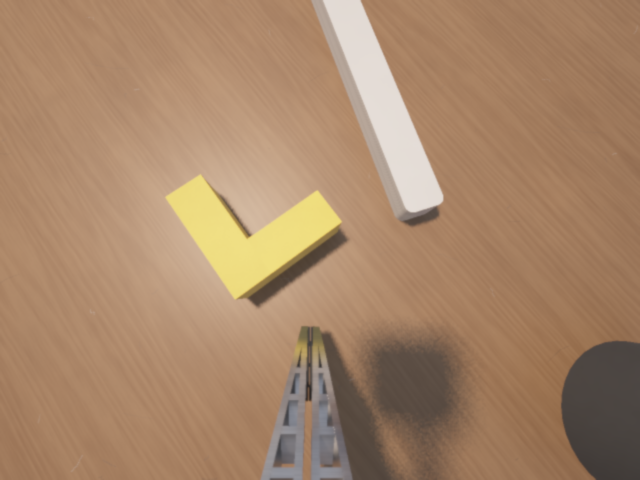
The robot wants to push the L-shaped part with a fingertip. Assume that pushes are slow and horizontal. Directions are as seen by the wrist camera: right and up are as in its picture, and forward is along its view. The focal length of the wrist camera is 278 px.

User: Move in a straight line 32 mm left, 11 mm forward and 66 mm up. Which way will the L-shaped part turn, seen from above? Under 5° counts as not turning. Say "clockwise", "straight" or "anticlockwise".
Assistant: anticlockwise

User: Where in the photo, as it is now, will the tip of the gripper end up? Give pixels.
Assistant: [255, 213]

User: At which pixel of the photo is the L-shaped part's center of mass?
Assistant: [253, 237]

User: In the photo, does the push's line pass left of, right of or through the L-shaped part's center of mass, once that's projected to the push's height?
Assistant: Right of it

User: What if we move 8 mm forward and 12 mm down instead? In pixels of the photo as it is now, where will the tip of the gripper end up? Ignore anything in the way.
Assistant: [310, 352]

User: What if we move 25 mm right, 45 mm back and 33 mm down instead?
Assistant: [372, 467]

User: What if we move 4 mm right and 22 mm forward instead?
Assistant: [318, 322]

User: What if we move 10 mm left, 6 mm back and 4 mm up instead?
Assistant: [289, 333]

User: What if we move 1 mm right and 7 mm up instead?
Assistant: [312, 321]
